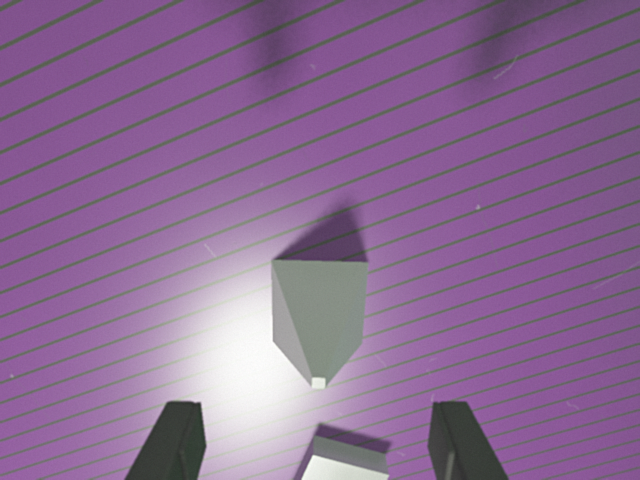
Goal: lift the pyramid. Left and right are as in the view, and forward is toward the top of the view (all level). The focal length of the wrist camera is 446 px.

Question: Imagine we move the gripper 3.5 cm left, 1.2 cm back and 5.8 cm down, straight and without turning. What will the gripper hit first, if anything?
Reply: The pyramid

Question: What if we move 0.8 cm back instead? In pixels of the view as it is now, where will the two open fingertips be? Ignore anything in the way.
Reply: (207, 447) and (426, 447)

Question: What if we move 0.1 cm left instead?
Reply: (199, 424) and (424, 424)
